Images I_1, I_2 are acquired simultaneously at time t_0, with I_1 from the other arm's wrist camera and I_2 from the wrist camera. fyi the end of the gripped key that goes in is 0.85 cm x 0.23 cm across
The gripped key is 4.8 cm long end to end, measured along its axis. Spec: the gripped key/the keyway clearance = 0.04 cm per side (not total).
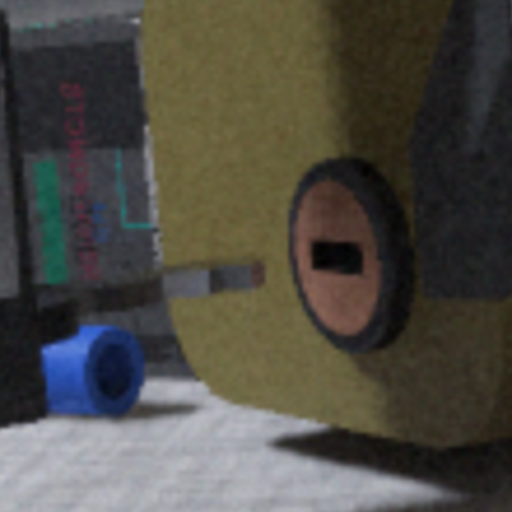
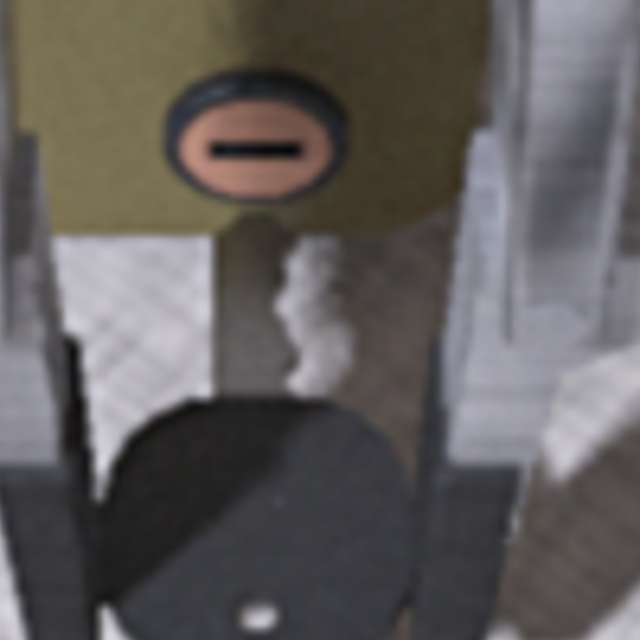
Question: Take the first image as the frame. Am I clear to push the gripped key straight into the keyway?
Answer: Yes. It's lined up and straight, so slide it straight in.
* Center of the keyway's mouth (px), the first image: [336, 257]
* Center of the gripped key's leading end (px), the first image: [257, 269]
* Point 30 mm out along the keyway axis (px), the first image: [46, 305]
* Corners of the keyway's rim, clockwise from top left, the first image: [309, 238], [361, 243], [364, 276], [312, 270]
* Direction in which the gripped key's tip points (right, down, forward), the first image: [0.91, -0.13, 0.39]
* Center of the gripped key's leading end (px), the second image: [255, 219]
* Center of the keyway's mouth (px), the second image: [255, 149]
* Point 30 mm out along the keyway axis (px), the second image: [255, 408]
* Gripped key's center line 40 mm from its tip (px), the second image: [255, 586]
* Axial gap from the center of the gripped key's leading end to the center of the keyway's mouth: 8.5 mm
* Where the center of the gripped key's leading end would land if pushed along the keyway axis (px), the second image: [256, 149]
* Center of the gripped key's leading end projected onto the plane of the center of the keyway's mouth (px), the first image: [336, 256]
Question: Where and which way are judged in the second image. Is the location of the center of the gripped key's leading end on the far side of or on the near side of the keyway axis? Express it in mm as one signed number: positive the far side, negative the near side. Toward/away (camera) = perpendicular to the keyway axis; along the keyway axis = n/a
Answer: 0.0
